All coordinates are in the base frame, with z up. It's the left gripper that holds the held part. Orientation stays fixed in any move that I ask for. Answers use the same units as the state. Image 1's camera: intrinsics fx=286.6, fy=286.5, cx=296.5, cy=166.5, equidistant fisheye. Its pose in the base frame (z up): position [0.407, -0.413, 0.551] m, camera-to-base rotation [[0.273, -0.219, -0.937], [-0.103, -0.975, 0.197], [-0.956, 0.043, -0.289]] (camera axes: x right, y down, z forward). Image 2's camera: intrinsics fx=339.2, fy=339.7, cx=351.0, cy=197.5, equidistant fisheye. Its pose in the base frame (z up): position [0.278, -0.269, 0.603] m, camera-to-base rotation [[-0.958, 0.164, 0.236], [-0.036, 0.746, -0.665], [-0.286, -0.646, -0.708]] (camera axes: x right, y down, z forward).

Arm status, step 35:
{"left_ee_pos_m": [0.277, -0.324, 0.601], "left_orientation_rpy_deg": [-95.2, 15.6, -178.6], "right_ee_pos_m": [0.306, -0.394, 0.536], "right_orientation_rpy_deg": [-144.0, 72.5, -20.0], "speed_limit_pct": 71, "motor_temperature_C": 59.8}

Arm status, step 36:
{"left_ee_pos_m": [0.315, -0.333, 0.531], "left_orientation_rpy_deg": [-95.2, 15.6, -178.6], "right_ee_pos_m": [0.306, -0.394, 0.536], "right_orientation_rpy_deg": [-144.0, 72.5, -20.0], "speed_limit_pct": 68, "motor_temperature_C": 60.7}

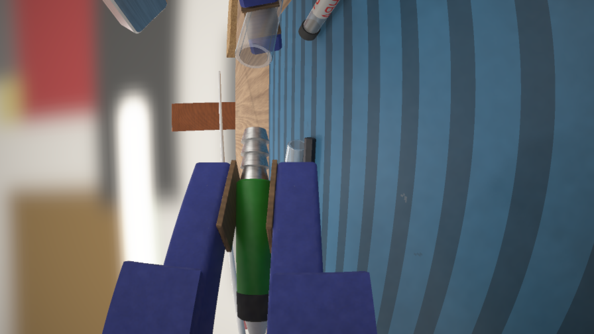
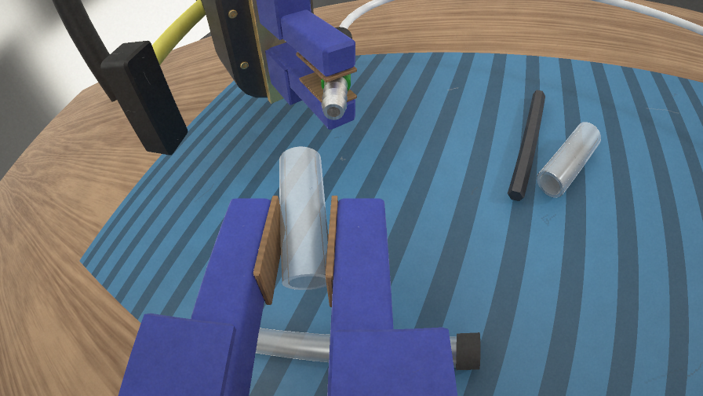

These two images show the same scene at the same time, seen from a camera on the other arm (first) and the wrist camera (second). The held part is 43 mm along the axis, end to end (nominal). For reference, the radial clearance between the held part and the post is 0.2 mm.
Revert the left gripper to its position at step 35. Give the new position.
[0.277, -0.324, 0.601]
